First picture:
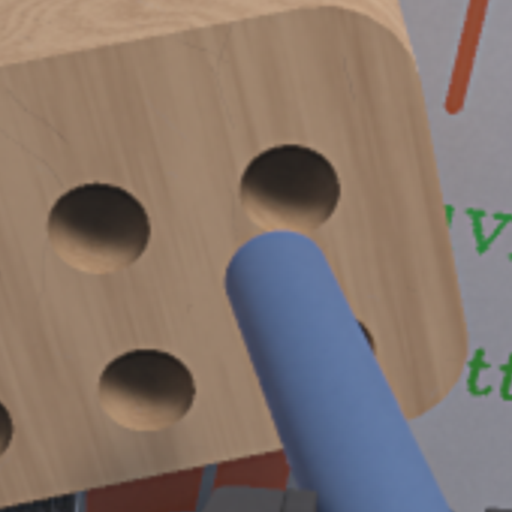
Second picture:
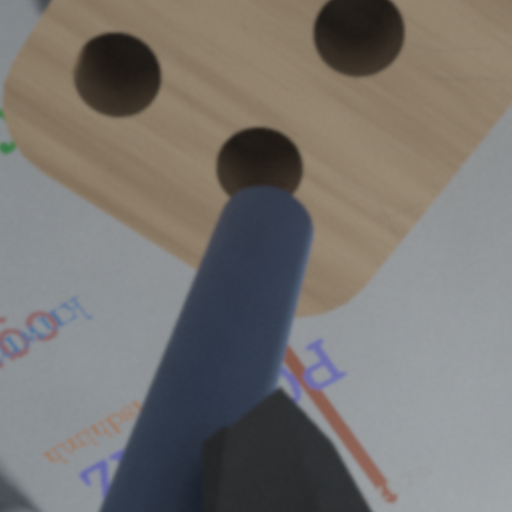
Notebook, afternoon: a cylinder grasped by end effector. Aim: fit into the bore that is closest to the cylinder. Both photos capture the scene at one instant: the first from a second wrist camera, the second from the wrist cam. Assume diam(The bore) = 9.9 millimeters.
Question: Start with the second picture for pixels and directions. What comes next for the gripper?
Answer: Swing the cylinder's rear end 7° right and 7° towards the camera, pivoting on its tip. Shift the cylinder 1.2 mm left and 1.2 mm away from the camera. Then guide it straight in.
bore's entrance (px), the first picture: x=289, y=190
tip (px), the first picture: x=276, y=277
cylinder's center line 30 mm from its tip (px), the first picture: x=358, y=468
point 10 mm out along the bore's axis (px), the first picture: x=292, y=235
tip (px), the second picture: x=266, y=228
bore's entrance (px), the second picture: x=259, y=168
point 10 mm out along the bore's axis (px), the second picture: x=256, y=203
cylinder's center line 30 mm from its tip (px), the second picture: x=196, y=443
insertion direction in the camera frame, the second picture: [0.05, -0.29, 0.96]
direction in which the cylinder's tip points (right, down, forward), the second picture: [0.19, -0.39, 0.90]
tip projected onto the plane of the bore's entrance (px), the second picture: x=270, y=159
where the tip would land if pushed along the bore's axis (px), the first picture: x=272, y=189

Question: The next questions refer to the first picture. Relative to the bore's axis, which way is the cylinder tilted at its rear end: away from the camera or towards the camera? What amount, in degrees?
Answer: away, 1°

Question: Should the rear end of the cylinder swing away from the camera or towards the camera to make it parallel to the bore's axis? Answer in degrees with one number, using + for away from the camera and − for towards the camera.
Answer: -1
